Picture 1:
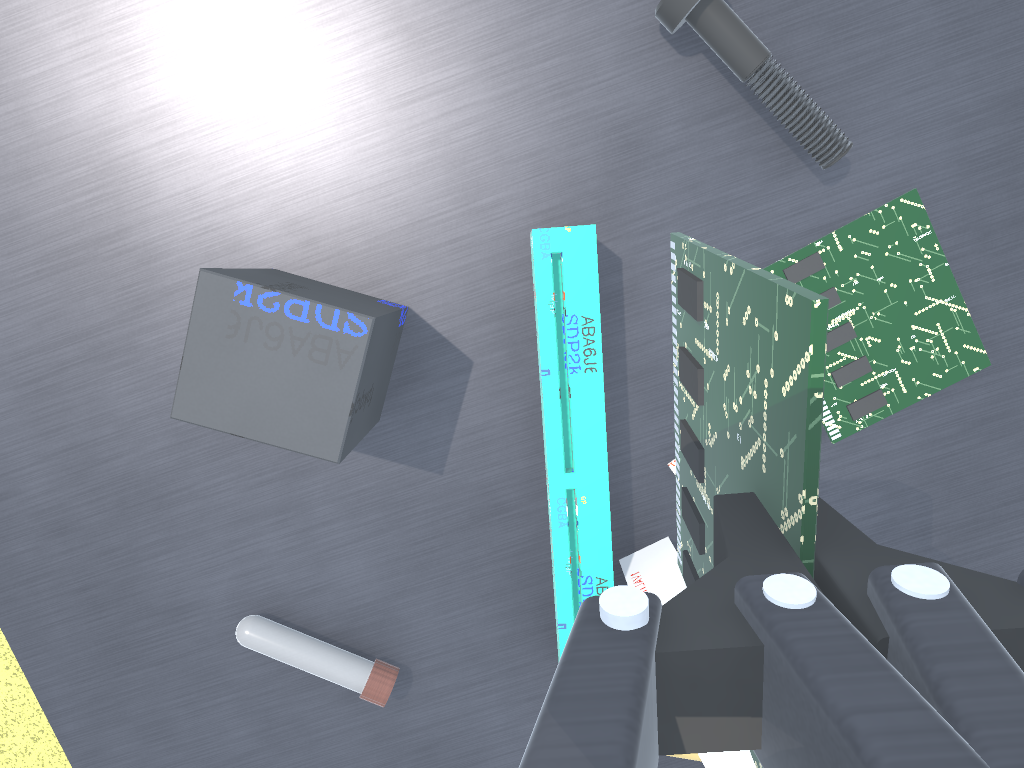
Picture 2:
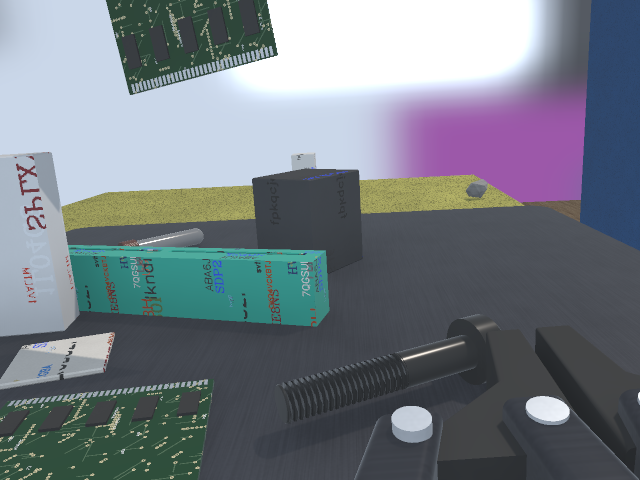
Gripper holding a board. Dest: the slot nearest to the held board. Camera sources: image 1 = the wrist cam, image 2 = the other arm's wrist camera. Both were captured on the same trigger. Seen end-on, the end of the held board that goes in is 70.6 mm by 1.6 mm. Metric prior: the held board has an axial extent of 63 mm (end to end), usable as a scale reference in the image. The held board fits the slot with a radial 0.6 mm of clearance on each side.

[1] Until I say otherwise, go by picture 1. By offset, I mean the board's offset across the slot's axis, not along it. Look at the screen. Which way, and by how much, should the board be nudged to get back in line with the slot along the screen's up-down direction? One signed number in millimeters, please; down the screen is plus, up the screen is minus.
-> +2.6 mm
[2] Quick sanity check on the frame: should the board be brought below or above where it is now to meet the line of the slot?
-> Below
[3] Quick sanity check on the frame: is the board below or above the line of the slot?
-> Above
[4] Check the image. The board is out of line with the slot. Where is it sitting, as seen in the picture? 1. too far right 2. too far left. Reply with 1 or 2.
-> 1
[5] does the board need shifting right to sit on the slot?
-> no
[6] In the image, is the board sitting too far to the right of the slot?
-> Yes
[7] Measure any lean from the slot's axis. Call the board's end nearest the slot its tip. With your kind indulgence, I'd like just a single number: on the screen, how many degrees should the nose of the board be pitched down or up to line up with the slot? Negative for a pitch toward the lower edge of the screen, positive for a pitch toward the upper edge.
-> -9°
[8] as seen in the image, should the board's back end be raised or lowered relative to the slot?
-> it should be raised.
